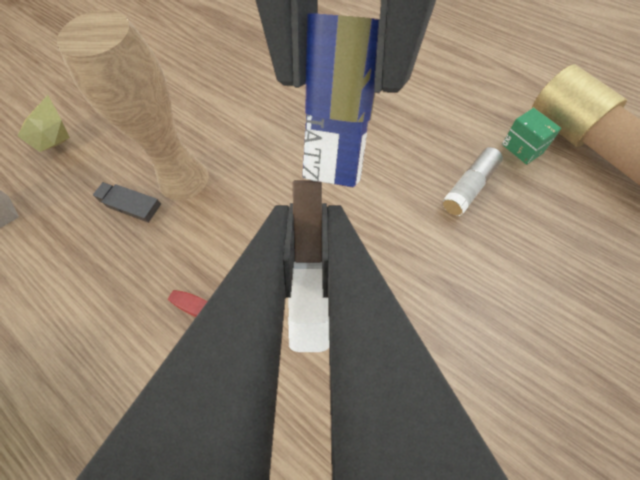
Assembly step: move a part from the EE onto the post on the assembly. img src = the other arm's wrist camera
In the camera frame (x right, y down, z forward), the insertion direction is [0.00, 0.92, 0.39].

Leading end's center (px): (331, 179)
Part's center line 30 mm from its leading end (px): (343, 57)
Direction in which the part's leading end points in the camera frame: [-0.08, 0.88, 0.46]
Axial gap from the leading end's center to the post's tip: 1.1 mm
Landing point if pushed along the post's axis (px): (331, 183)
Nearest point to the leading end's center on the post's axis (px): (307, 176)
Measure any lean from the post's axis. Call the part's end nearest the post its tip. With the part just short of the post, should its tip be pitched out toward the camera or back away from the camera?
Out toward the camera
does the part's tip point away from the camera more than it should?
yes
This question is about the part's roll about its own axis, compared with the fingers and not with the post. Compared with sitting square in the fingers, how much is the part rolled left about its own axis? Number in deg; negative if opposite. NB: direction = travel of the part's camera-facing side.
0
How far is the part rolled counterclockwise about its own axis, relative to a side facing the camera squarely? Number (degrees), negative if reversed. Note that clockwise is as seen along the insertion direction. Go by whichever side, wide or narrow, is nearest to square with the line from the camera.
-15
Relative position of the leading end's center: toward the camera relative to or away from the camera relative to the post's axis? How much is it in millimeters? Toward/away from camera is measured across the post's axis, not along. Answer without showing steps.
Toward, 2.9 mm
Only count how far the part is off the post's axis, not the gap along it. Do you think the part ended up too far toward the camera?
Yes
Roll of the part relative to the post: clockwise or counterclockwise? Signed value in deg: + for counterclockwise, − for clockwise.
-19
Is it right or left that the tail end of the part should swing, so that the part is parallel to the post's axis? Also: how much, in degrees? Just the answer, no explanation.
Left, 5°
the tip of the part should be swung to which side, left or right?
right
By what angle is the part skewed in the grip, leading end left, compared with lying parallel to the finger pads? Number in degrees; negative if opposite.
+3
